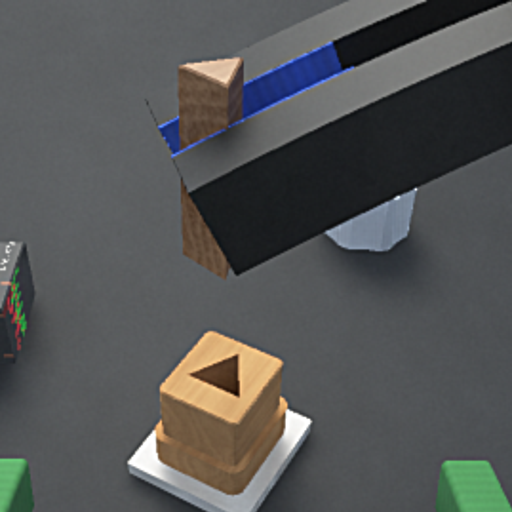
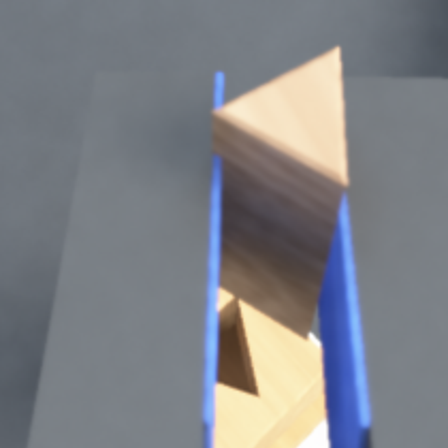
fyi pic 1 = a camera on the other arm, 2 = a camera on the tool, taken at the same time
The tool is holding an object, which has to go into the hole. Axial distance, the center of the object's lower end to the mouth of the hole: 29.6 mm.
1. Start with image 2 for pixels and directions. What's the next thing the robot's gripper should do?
Roll the object 13° anticlockwise, as seen from its top. Shift the object 6 mm to the left. Then push it straight in.
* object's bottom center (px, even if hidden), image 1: (215, 260)
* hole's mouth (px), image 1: (221, 374)
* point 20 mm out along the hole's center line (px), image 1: (222, 312)
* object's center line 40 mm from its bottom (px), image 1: (216, 96)
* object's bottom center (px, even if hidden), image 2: (274, 285)
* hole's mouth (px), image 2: (219, 350)
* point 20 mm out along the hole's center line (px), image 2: (220, 307)
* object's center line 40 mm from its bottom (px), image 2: (295, 140)
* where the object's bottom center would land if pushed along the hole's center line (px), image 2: (265, 353)
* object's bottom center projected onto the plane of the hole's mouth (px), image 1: (215, 356)
